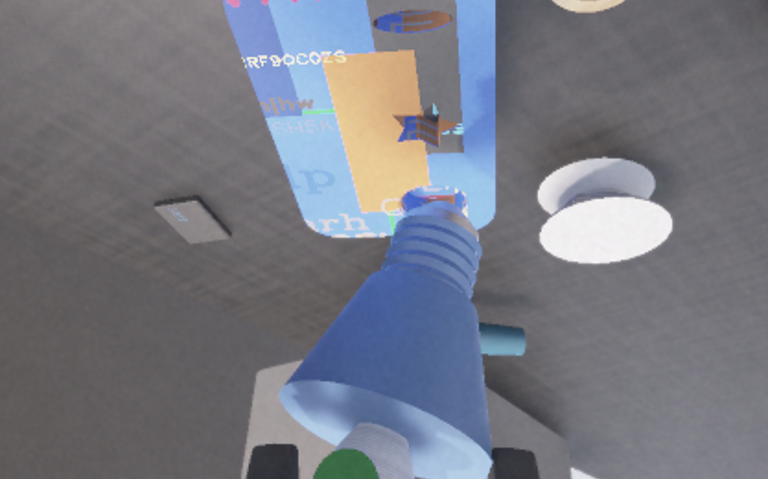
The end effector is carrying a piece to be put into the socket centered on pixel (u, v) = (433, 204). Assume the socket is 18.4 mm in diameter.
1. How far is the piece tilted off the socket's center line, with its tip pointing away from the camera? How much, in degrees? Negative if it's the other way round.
2

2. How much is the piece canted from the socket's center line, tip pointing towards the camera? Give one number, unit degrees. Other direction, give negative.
-2

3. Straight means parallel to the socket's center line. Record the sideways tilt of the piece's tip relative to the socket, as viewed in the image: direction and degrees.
Right, 16°

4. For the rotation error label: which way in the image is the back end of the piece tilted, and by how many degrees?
Left, 16°

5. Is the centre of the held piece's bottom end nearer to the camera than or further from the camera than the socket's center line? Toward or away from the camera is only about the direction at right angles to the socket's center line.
nearer

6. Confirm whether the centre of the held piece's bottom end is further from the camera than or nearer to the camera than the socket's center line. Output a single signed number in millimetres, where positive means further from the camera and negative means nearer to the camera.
-28.9
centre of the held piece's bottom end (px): x=445, y=212
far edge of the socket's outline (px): x=434, y=221
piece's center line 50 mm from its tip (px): x=378, y=450
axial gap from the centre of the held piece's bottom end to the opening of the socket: 19.9 mm
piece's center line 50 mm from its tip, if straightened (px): x=458, y=466
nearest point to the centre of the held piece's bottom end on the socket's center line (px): x=436, y=272
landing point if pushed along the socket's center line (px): x=442, y=141
